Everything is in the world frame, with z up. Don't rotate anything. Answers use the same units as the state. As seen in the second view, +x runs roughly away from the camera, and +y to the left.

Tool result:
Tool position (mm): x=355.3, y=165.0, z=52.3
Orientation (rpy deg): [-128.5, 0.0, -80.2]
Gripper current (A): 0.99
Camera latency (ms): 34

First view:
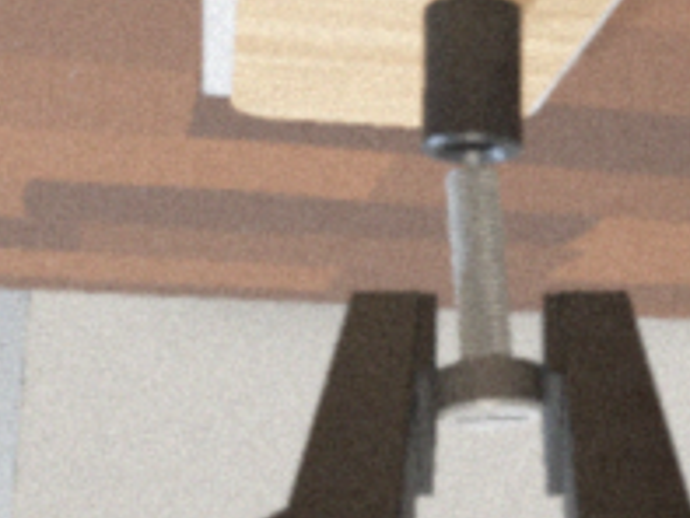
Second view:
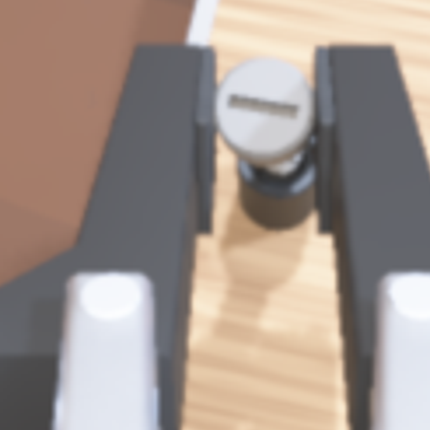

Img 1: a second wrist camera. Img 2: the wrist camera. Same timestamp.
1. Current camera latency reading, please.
34 ms
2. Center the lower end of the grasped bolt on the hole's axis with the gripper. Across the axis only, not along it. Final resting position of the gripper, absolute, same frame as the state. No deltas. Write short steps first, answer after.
Now at x=355.3, y=165.0, z=52.3
Move by x=0.5, y=0.1, z=0.0
x: 355.3 + 0.5 = 355.8
y: 165.0 + 0.1 = 165.1
z: 52.3 + 0.0 = 52.3
Answer: x=355.8, y=165.1, z=52.3
